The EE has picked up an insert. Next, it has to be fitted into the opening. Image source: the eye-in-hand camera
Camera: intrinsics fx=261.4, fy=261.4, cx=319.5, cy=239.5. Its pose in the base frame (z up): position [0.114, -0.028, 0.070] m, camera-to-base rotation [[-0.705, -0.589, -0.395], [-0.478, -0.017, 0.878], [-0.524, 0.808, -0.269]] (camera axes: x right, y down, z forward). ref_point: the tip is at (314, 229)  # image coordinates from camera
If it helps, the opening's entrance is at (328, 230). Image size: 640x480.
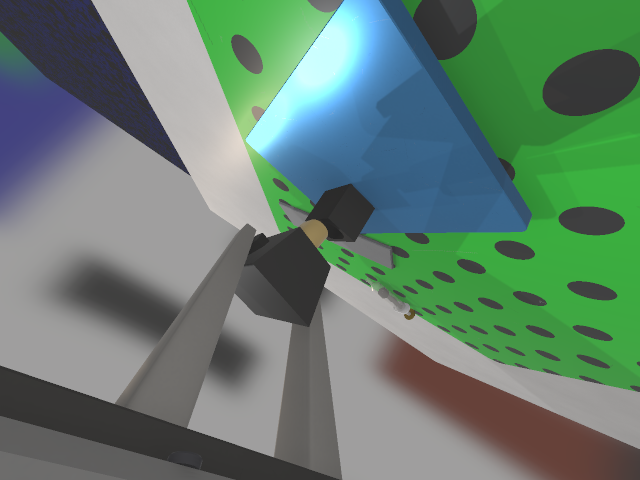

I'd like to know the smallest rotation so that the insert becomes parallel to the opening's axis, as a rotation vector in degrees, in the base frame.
[-12, -14, 0]
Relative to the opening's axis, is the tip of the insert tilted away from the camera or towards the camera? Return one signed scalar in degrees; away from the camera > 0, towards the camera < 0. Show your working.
If it were straight, the insert would be seen about 73° from end-on
It's seen about 57° from end-on
Its back end leans 73 - 57 = 16° towards the camera, so its tip points away from the camera
Answer: 16
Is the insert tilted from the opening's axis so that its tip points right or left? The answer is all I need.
Right
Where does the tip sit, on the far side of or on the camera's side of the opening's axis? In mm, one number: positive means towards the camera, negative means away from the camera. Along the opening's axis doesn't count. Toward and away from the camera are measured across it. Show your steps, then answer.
Tip at (314, 229), opening at (328, 230)
Gap along the axis ≈ 4.5 mm
Pushed straight in, it lands at (319, 222)
Its miss has a component of 2.1 px towards the camera
Scale that way ≈ 0.63 px/mm
Offset = 2.1 / 0.63 = 3.3 mm
Answer: 3.3
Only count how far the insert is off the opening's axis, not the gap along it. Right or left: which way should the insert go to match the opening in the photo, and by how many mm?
Right, 6.0 mm
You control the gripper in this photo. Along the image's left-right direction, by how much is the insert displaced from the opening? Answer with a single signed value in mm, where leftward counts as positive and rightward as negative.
+6.0 mm
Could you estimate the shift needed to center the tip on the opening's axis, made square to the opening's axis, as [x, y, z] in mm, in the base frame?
[-6.9, 0.7, 0.0]
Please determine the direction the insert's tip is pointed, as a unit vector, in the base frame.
[-0.23, 0.20, -0.95]
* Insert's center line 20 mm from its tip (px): (289, 256)
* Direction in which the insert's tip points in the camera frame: [0.56, -0.64, 0.53]
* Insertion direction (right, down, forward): [0.52, -0.81, 0.27]
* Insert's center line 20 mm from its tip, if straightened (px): (292, 263)
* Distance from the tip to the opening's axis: 6.9 mm
